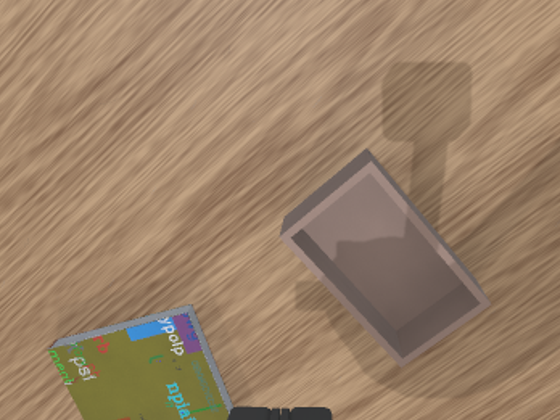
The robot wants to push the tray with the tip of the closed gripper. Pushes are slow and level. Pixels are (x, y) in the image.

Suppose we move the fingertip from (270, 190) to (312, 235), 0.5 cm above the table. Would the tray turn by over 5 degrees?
Yes
